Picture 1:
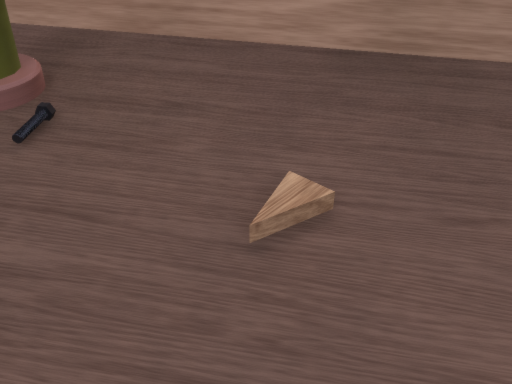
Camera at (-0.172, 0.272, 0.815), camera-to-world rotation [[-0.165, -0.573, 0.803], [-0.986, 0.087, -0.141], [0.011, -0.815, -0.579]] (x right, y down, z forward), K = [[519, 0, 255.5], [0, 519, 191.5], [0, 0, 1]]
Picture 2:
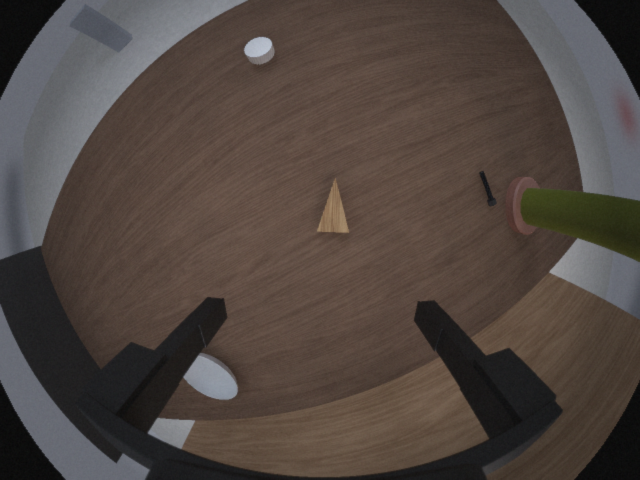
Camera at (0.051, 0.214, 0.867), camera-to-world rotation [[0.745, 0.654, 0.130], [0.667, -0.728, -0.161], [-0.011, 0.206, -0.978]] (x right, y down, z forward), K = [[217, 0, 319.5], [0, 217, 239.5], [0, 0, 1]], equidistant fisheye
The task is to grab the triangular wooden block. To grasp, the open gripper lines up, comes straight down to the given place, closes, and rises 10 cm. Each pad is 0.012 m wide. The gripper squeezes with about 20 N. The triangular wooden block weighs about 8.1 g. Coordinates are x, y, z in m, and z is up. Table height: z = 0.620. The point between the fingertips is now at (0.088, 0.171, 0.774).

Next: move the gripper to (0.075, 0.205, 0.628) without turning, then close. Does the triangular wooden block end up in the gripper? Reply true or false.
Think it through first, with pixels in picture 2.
Open fingertips: (288, 215) and (377, 216)
Their height above the table: 0.008 m
Way in: clear.
The fingers overlap it by 0.005 m from their tips.
Width at the pads: 0.027 m
Once gripped, the pads press on it about 15° from head-on.
Weight: about 8.1 g
Center of mass: (333, 213), 0.002 m horizontally from the middle of where it's gripped
The pads can hold that.
Answer: true

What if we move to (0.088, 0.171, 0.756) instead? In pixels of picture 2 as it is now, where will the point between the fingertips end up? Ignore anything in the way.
(320, 297)

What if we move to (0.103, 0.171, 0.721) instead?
(336, 288)
